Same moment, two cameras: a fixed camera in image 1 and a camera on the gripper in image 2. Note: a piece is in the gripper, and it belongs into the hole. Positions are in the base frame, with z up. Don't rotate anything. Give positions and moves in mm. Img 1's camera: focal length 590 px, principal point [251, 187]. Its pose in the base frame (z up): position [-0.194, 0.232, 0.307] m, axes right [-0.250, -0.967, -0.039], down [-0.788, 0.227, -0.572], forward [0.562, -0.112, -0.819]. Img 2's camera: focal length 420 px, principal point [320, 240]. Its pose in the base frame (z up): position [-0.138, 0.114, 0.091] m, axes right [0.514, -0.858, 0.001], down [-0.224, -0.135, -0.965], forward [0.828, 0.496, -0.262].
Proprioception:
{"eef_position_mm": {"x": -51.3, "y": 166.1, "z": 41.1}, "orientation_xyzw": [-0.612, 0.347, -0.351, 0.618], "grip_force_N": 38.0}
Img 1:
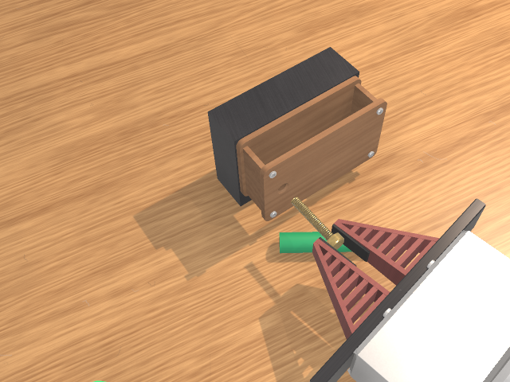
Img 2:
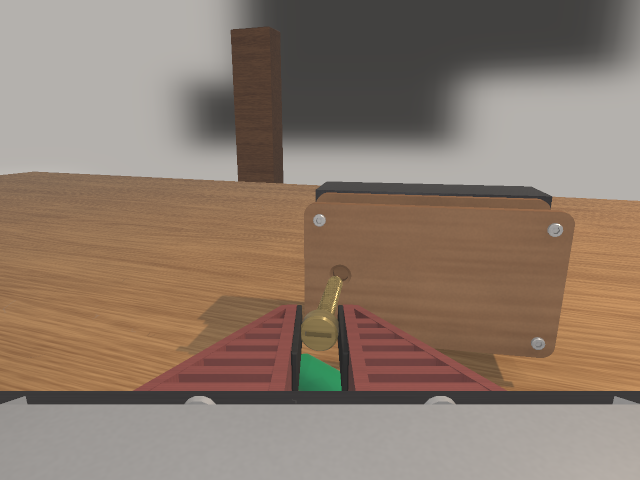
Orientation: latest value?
[-0.612, 0.347, -0.351, 0.618]
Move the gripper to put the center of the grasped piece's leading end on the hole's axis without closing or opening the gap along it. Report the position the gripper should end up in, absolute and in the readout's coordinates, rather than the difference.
{"x": -51.2, "y": 165.9, "z": 40.1}
